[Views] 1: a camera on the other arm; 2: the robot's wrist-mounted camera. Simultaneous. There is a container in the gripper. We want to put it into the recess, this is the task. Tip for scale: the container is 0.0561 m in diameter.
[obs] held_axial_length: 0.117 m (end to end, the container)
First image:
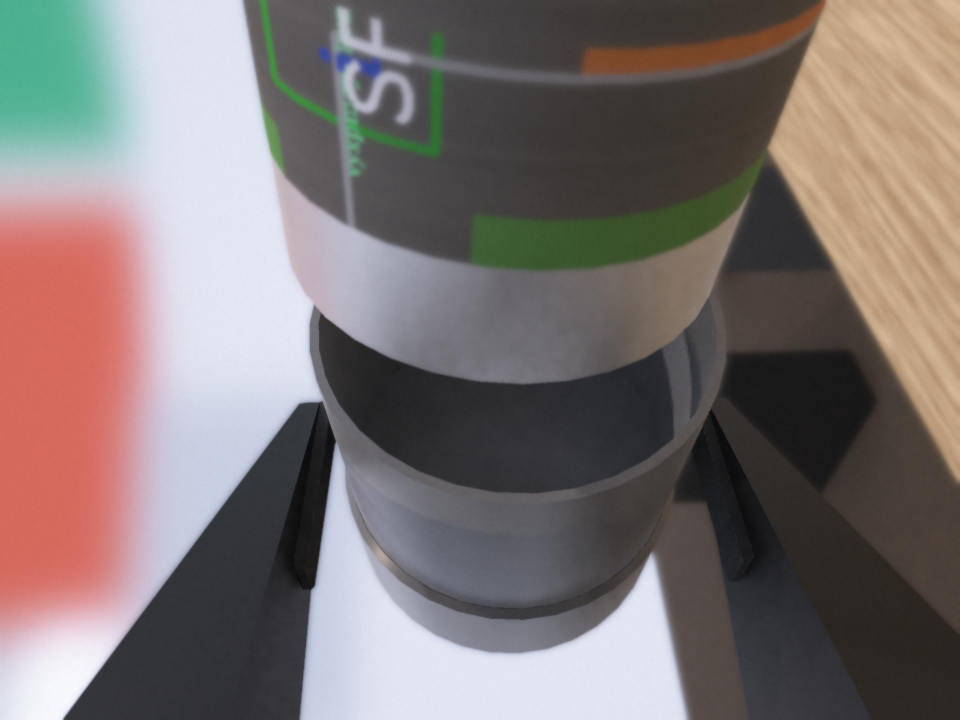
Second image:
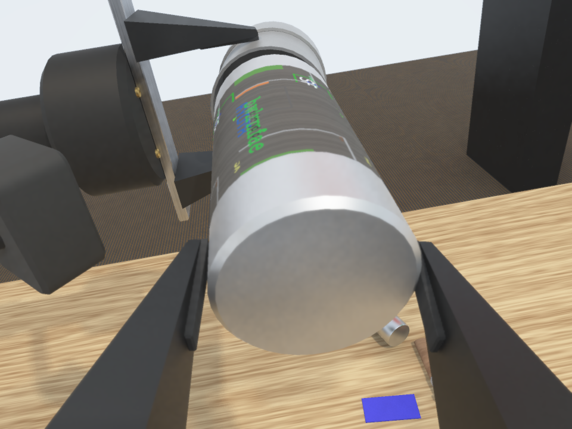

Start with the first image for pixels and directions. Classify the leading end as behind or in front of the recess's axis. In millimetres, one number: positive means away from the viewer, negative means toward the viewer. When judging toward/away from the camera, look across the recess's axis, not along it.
+2.0

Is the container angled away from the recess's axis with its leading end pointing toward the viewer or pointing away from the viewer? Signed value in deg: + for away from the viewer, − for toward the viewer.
-6.4

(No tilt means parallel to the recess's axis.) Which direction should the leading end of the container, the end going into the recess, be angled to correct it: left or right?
right

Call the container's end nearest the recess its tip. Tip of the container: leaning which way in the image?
Left
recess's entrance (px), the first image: (516, 313)
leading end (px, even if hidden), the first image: (501, 235)
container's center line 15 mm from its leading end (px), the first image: (511, 134)
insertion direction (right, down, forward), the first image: [0.01, 0.60, 0.80]
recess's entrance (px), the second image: (270, 109)
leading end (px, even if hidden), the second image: (273, 113)
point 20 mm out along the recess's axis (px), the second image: (269, 123)
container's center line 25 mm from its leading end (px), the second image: (279, 136)
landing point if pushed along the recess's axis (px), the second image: (274, 104)
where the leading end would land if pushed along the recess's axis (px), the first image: (499, 302)

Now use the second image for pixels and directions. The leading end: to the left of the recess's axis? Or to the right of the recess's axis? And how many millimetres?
1.6 mm right

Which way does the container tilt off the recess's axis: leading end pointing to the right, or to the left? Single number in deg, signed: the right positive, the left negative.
-6.8
